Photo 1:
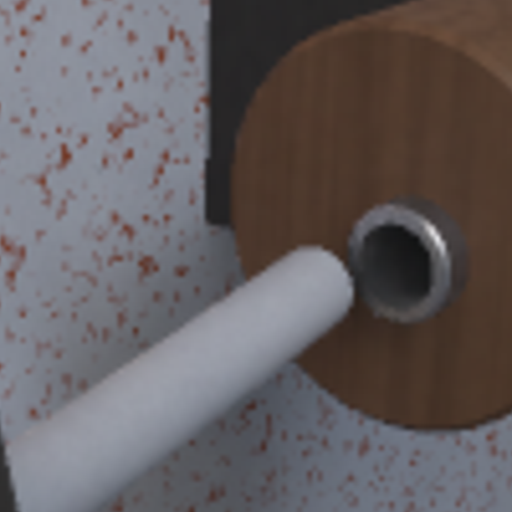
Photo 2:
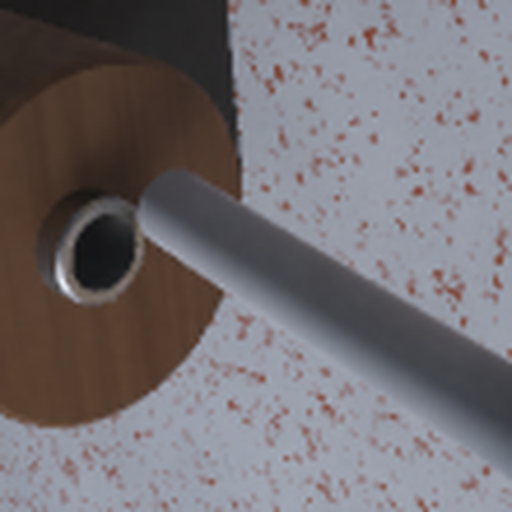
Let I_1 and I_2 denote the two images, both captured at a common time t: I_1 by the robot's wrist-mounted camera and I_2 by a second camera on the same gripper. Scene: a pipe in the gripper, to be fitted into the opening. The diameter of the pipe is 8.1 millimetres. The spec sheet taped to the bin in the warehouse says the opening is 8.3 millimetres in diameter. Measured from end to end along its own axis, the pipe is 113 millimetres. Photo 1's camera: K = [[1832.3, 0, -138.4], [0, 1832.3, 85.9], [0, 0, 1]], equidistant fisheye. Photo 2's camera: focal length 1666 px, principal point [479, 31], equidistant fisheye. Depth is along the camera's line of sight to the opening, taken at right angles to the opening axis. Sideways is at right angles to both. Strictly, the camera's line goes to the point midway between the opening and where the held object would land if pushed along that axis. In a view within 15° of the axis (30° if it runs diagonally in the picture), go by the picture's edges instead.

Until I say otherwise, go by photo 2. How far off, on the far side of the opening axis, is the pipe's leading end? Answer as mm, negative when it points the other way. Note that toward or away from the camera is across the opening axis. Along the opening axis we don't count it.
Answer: 4
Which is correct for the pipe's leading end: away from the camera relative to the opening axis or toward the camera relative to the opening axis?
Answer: Away
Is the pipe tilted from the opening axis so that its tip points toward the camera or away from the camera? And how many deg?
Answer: 7.4° away
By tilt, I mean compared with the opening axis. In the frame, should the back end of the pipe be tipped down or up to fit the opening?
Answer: up
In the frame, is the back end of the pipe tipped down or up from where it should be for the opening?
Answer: down
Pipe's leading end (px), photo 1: [313, 287]
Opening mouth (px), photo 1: [395, 266]
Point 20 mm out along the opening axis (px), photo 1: [271, 330]
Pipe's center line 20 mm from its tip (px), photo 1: [216, 360]
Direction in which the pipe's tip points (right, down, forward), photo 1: [0.61, -0.22, 0.76]
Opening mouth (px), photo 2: [104, 253]
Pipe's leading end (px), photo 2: [172, 206]
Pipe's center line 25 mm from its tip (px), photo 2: [309, 295]
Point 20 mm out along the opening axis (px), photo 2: [233, 313]
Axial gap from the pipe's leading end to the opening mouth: 3 mm
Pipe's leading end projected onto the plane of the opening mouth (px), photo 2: [156, 200]
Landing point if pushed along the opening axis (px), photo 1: [328, 280]
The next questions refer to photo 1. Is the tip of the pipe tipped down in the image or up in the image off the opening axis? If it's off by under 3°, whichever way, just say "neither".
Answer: Up
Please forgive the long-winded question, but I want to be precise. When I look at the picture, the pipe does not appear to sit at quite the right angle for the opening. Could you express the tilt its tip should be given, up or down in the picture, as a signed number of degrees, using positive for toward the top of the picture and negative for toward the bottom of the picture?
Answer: -5.4°
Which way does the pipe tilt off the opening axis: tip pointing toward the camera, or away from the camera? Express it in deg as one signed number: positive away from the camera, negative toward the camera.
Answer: 8.1
